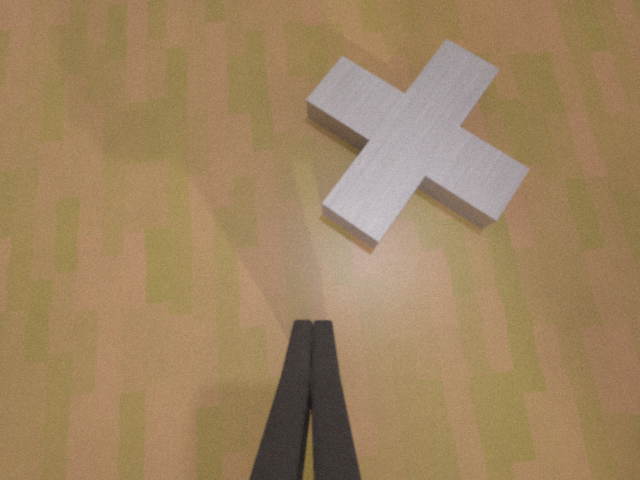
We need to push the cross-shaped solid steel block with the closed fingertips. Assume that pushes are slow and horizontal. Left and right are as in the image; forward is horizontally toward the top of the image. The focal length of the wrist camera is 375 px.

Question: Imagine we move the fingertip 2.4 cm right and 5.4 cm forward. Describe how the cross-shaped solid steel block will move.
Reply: It slides along with almost no turn.
